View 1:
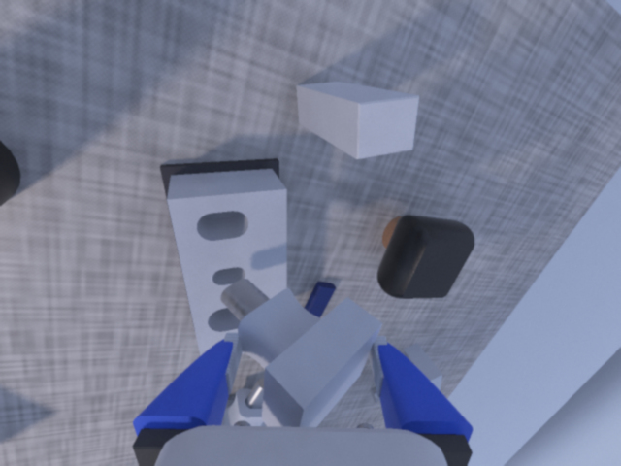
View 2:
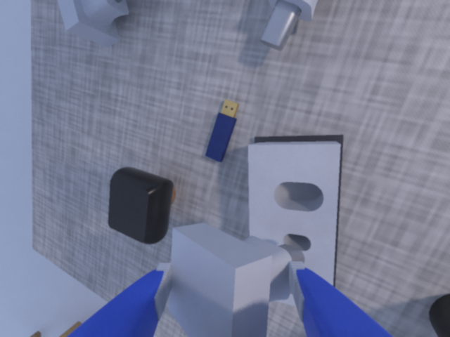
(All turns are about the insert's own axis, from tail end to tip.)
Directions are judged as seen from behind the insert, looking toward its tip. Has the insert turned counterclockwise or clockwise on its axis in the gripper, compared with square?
Clockwise

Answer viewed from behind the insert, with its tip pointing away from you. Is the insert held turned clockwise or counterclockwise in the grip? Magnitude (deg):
Clockwise, 8°

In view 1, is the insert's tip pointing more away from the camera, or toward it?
Away

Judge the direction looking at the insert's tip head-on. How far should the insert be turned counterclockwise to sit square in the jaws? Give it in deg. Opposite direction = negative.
-8

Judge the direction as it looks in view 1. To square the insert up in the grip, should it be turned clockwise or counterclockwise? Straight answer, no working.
Counterclockwise
